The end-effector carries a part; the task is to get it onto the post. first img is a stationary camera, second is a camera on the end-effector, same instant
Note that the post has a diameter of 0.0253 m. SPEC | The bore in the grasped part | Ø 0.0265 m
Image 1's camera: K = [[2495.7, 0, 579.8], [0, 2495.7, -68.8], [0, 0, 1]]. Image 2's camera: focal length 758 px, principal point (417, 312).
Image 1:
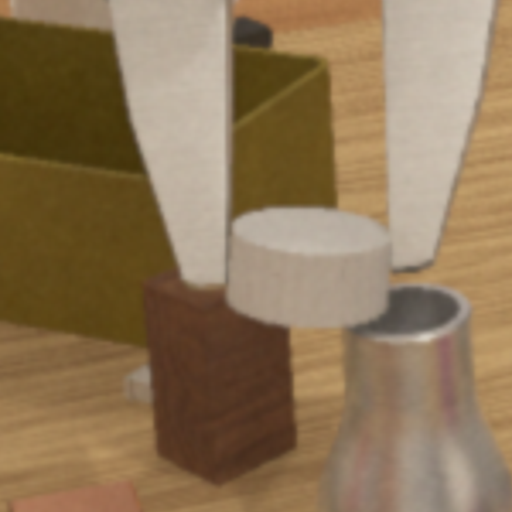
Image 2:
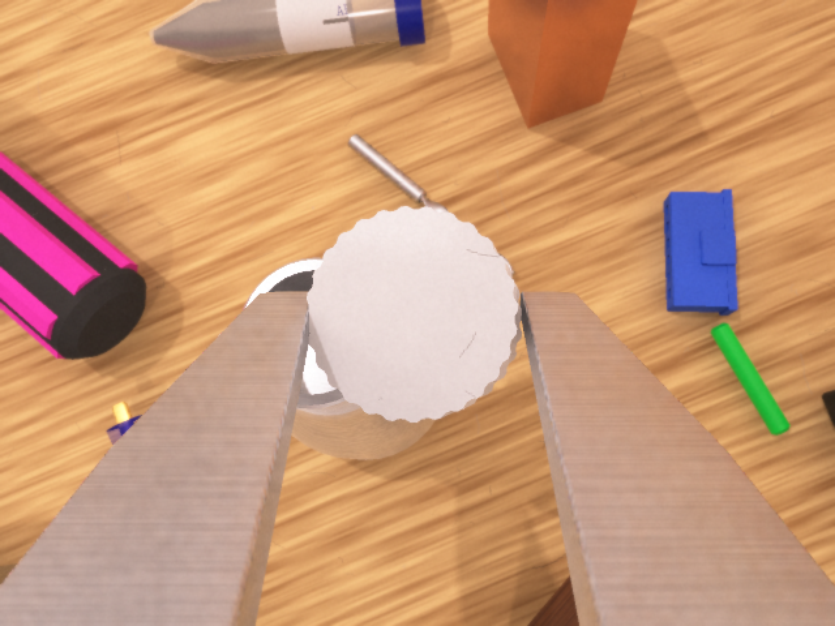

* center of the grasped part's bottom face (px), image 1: (307, 301)
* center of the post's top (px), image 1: (406, 310)
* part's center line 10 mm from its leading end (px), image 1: (310, 251)
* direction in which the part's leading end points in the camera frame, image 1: [-0.09, 0.98, 0.16]
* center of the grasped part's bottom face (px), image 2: (426, 319)
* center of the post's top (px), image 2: (312, 331)
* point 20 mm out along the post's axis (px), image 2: (282, 305)
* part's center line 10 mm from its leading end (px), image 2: (414, 315)
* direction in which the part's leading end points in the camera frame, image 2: [0.18, 0.07, 0.98]
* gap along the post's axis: 3 mm
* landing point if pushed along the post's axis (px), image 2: (427, 322)
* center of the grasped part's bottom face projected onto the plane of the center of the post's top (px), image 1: (307, 314)
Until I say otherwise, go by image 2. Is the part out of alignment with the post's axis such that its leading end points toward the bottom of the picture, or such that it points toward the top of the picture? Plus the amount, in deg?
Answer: up, 8 deg
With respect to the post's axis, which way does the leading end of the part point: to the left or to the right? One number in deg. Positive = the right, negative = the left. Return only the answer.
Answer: 7
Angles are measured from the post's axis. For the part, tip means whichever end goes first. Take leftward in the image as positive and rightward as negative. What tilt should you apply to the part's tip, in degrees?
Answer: 7°
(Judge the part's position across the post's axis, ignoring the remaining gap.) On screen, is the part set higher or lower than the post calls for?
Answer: higher
